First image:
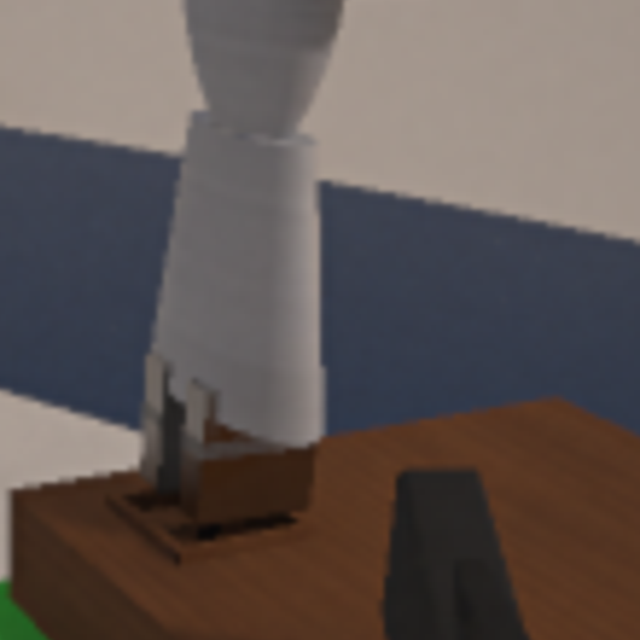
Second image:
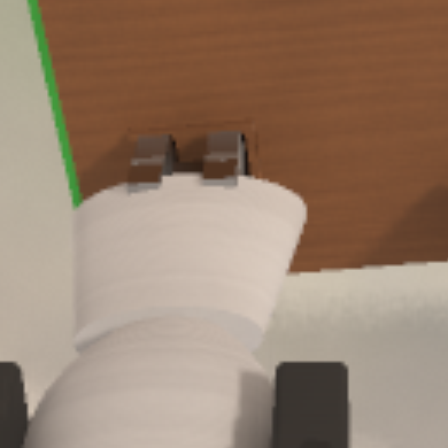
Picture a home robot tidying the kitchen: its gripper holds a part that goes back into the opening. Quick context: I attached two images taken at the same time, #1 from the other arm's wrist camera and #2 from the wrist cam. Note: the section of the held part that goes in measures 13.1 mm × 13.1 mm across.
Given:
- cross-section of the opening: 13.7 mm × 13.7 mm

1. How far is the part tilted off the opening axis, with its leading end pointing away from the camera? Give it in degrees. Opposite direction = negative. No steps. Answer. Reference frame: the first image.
0
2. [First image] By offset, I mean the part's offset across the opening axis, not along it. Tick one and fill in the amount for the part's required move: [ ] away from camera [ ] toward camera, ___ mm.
Toward camera, 1 mm
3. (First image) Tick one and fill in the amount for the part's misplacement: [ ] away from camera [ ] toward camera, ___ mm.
Away from camera, 1 mm
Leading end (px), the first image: [223, 495]
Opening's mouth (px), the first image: [209, 509]
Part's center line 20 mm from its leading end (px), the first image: [237, 310]
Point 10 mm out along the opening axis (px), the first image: [214, 418]
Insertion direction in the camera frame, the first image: [-0.03, 0.94, 0.34]
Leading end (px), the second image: [195, 177]
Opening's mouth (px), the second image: [200, 185]
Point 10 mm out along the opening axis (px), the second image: [193, 222]
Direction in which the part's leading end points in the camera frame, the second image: [0.00, -0.53, 0.85]
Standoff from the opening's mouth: 1 mm
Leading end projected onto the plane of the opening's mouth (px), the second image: [196, 173]
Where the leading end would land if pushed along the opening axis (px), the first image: [223, 505]
